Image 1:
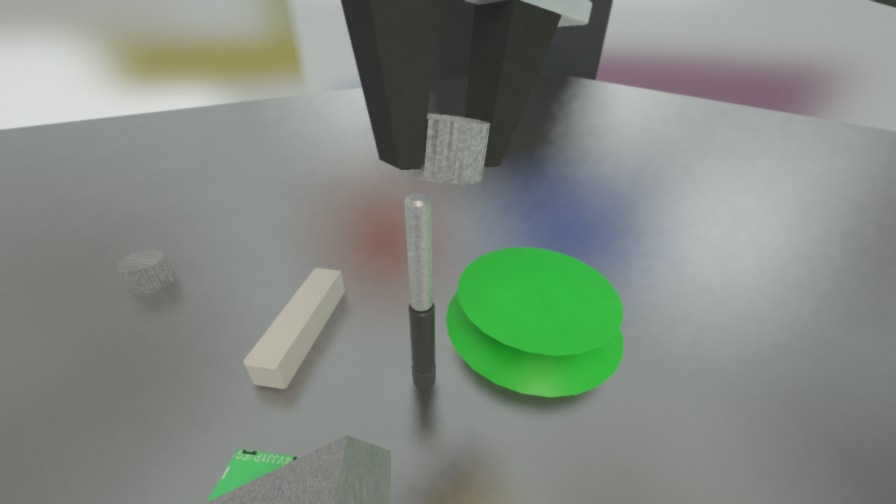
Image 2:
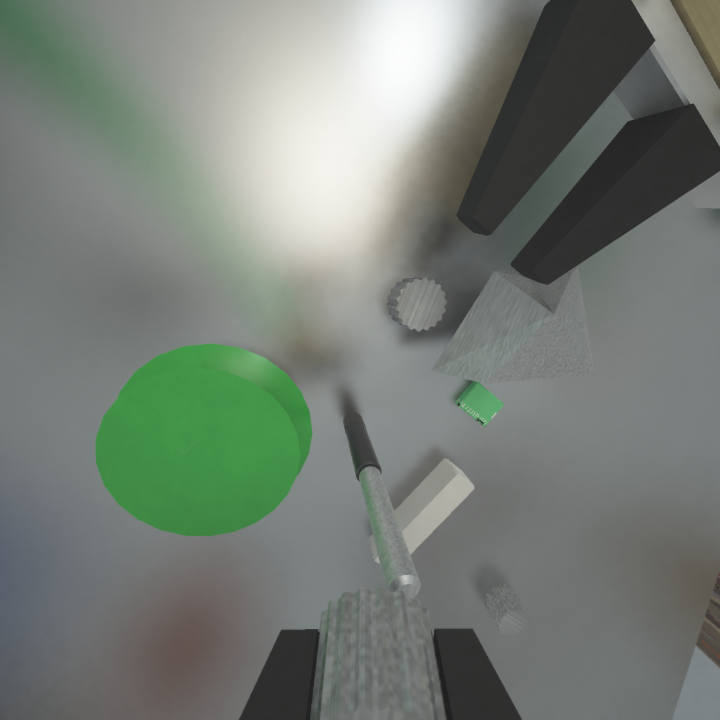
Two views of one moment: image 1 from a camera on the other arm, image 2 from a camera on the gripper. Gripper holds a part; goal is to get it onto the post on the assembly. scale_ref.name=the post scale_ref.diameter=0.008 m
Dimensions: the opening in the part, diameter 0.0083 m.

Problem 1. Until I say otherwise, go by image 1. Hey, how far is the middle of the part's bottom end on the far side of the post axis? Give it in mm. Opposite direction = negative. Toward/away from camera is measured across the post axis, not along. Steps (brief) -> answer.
Image 1: leading end at (444, 174), post at (417, 196)
Image 2: leading end at (375, 623), post at (405, 593)
Let g be the gap along the axis, d the offset away from image 1's camera, and s the offset to the right in image 1
s ≈ 8.1 mm
In image 1 it looks 6.3 mm out along the axis: 0.9 g + 0.43 d - 0.02 s = 6.3
In image 2 it looks -7.7 mm across the axis (right is positive): -0.71 d - 0.71 s = -7.7
Solving: g = 5.9 mm, d = 2.7 mm
Final answer: 2.7

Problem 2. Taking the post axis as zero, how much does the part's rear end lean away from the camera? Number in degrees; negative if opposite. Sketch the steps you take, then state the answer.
If it were straight, the part would be seen about 68° from end-on
It's seen about 78° from end-on
Its rear end leans 78 - 68 = 10° away from the camera, so its leading end points towards the camera
Final answer: 10

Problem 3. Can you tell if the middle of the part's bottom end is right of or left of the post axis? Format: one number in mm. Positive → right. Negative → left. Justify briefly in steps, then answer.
Leading end at (444, 174), post at (417, 196)
Gap along the axis ≈ 5.8 mm
Pushed straight on, it lands at (444, 192)
Its miss has a component of 26.6 px right
Scale that way ≈ 3.3 px/mm
Offset = 26.6 / 3.3 = 8.1 mm
Final answer: 8.1

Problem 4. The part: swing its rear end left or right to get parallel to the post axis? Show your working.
Leading end at (444, 174)
10 mm back along its center line: (448, 140)
If it were straight, that would be at (444, 141)
The difference has a component of 3.6 px right
At about 3.5 px/mm, that's 3.6 / 3.5 = 1.0 mm
Its rear end leans asin(1.0 / 10) = 6° that way, so its leading end points left
Final answer: left

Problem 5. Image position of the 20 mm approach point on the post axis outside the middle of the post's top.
(415, 129)

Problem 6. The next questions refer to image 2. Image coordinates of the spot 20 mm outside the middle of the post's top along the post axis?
(443, 716)

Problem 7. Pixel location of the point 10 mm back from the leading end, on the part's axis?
(377, 692)

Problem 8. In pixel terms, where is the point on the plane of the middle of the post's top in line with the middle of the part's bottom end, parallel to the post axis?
(369, 594)

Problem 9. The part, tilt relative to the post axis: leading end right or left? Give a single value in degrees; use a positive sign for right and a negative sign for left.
11

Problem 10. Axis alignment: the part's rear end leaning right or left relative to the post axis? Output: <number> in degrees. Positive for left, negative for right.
11
